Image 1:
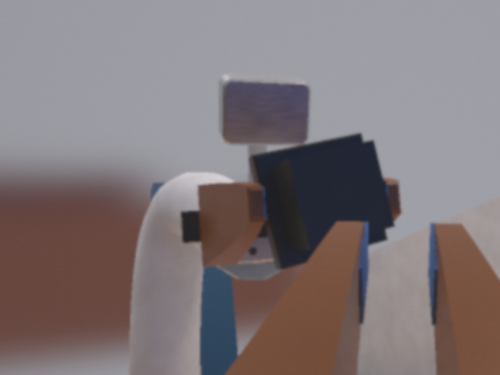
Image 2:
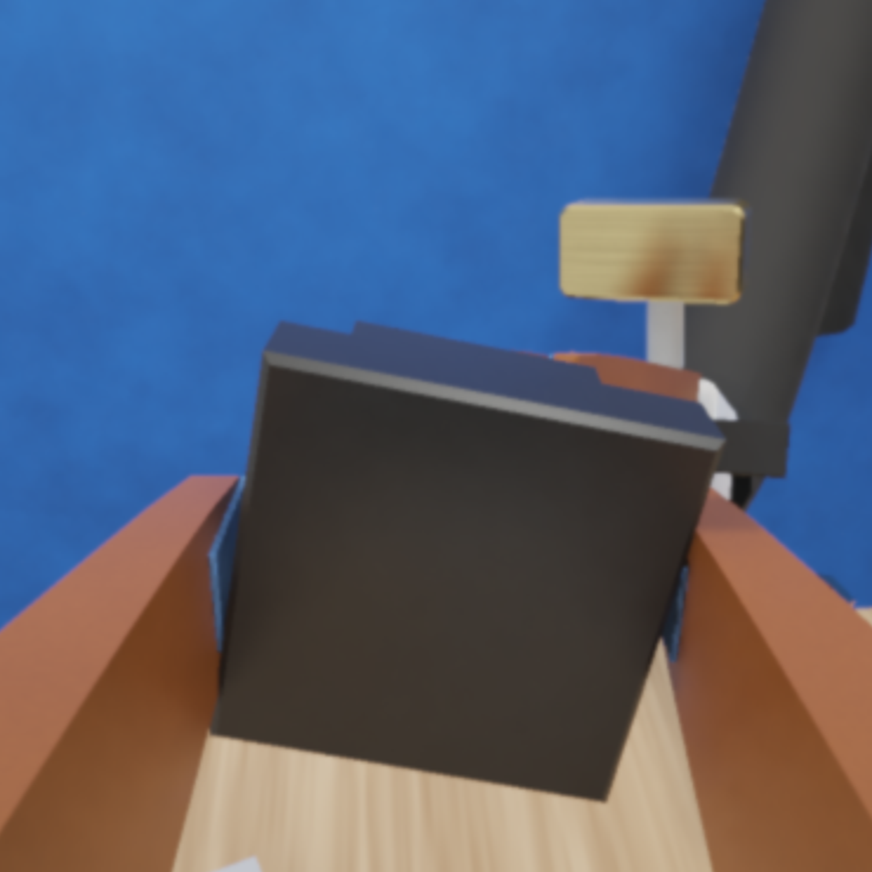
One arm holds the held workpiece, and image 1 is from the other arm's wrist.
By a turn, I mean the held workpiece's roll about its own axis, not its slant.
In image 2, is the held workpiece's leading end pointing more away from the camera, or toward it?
away
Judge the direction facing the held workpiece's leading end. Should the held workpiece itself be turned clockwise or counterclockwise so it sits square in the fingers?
clockwise
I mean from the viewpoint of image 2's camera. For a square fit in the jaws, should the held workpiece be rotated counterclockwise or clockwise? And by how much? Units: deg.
counterclockwise, 11°
